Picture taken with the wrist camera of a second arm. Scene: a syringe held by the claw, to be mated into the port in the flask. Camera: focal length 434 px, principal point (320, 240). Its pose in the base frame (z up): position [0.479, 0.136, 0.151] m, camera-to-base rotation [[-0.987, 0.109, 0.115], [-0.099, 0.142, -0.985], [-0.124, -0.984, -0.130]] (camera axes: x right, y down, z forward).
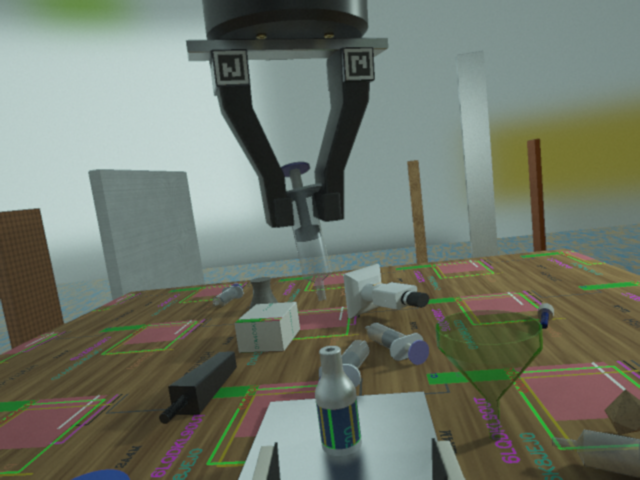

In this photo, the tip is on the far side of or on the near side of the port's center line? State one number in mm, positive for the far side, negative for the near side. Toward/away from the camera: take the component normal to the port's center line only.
+1.7

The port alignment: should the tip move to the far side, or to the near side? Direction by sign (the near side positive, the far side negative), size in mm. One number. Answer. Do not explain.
+1.7

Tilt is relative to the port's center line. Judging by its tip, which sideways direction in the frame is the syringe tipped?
Right

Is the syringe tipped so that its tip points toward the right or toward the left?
Its tip points toward the right.

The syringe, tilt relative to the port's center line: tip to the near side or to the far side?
near side

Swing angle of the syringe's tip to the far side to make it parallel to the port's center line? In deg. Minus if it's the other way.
+18

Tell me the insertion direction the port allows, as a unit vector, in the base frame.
[0.00, 0.00, -1.00]

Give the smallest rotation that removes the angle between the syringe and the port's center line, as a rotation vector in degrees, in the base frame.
[-18, -8, 0]

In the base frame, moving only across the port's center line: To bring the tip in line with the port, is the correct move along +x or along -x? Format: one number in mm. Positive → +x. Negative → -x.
-0.8

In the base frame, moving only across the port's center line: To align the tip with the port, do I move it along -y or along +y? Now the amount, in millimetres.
1.7 mm +y

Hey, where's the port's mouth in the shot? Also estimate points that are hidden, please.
(329, 349)

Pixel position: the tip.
(322, 300)

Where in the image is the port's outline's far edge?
(329, 347)

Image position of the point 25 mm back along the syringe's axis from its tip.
(313, 256)

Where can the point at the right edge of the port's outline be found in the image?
(335, 349)

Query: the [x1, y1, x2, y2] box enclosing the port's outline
[324, 347, 335, 351]

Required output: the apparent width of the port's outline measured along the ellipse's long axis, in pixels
10

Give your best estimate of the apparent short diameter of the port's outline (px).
4

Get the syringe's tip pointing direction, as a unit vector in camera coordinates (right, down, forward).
[0.22, 0.96, -0.19]

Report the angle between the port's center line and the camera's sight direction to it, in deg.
68

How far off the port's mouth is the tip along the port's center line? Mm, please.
27.9 mm

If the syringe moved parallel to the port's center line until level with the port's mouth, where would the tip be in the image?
(328, 348)

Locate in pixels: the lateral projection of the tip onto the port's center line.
(323, 301)
